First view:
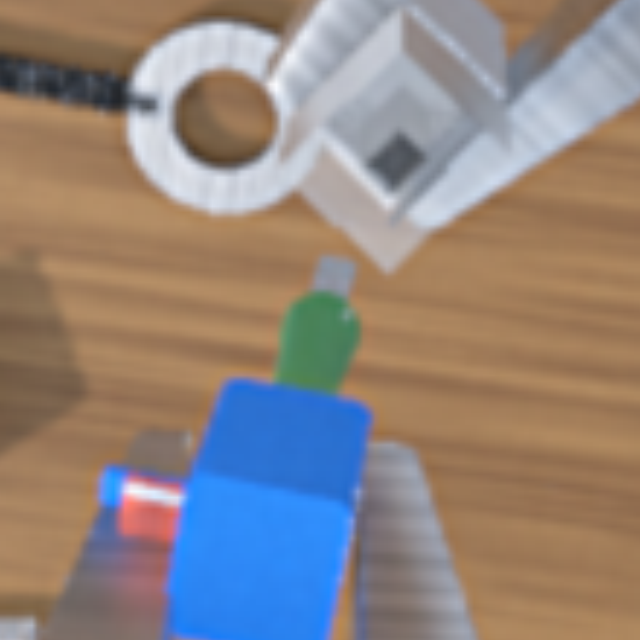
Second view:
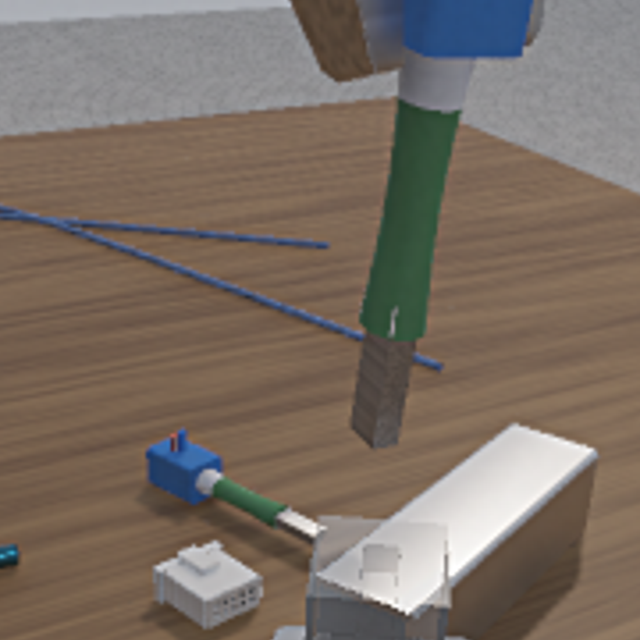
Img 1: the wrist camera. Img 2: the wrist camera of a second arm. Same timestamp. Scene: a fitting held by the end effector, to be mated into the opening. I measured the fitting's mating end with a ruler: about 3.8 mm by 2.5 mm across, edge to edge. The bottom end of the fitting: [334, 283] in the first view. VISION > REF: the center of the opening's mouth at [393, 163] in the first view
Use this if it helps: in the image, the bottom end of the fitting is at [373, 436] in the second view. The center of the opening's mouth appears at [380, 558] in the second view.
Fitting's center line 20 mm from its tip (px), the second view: [412, 201]
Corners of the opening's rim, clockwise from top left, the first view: [357, 170], [400, 129], [430, 157], [387, 198]
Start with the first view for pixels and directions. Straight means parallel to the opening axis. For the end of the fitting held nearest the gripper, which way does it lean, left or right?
left
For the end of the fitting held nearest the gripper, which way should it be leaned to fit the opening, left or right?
right
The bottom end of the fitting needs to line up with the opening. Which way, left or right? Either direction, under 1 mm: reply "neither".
Right
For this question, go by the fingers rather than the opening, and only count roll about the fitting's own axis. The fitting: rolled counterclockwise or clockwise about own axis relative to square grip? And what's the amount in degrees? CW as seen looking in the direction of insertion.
Clockwise, 7 deg
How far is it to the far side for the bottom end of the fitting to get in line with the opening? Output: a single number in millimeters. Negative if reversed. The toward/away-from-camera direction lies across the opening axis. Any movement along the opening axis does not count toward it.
-6.2
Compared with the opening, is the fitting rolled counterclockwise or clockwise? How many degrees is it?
Counterclockwise, 34 deg
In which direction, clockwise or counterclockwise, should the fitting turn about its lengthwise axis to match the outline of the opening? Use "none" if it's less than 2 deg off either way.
Clockwise
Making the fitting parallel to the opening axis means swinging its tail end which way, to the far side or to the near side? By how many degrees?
Far side, 5 deg
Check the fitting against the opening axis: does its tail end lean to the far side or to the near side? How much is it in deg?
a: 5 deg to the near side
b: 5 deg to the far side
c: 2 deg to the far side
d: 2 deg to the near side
a
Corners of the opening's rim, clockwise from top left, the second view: [364, 543], [399, 546], [398, 574], [361, 571]
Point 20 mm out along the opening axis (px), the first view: [386, 276]
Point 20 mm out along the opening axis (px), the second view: [398, 328]
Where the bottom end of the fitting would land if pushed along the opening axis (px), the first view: [339, 241]
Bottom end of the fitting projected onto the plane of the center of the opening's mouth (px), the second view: [368, 514]
